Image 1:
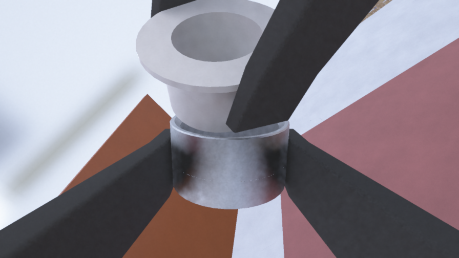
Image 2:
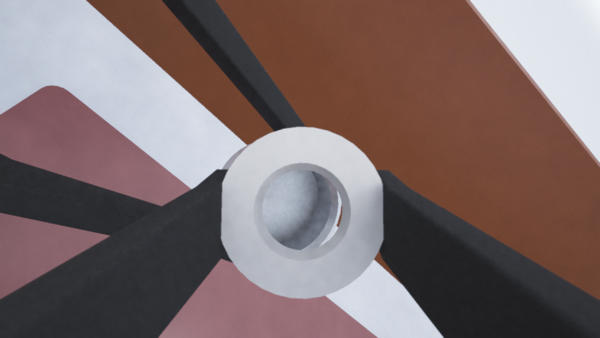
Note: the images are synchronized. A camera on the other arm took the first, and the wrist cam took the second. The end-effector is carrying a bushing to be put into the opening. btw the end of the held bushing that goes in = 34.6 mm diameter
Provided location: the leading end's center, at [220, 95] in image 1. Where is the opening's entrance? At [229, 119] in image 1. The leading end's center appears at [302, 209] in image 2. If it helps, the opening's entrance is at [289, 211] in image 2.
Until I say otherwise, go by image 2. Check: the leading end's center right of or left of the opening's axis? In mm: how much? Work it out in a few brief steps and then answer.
Leading end at [302, 209], opening at [289, 211]
Gap along the axis ≈ 9.0 mm
Pushed straight in, it lands at [291, 201]
Its miss has a component of 2.7 px right
Scale that way ≈ 2.64 px/mm
Offset = 2.7 / 2.64 = 1.0 mm
Answer: right, 1.0 mm

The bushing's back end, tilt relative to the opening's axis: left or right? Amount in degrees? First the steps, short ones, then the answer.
Leading end at [302, 209]
20 mm back along its center line: [302, 211]
If it were straight, that would be at [330, 232]
The difference has a component of 24.5 px left
At about 3.2 px/mm, that's 24.5 / 3.2 = 7.7 mm
Its back end leans asin(7.7 / 20) = 23° that way, so its leading end points right
Answer: left, 23°

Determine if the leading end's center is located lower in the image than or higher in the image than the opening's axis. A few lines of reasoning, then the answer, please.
Leading end at [302, 209], opening at [289, 211]
Gap along the axis ≈ 9.0 mm
Pushed straight in, it lands at [291, 201]
Its miss has a component of 9.8 px up in the image
Scale that way ≈ 2.66 px/mm
Offset = 9.8 / 2.66 = 3.7 mm
Answer: higher

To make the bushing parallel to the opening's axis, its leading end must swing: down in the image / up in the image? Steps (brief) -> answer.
Leading end at [302, 209]
20 mm back along its center line: [302, 211]
If it were straight, that would be at [330, 232]
The difference has a component of 22.1 px up in the image
At about 3.27 px/mm, that's 22.1 / 3.27 = 6.8 mm
Its back end leans asin(6.8 / 20) = 20° that way, so its leading end points down in the image
Answer: up
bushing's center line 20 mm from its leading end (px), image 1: [217, 45]
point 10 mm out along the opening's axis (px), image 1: [230, 91]
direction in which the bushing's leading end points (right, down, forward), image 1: [0.01, 0.66, 0.75]
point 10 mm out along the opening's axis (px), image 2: [300, 221]
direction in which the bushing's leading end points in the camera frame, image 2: [0.01, 0.08, 1.00]
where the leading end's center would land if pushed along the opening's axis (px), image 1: [219, 120]

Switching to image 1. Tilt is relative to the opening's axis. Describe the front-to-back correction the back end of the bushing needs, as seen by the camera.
Leaning away from the camera
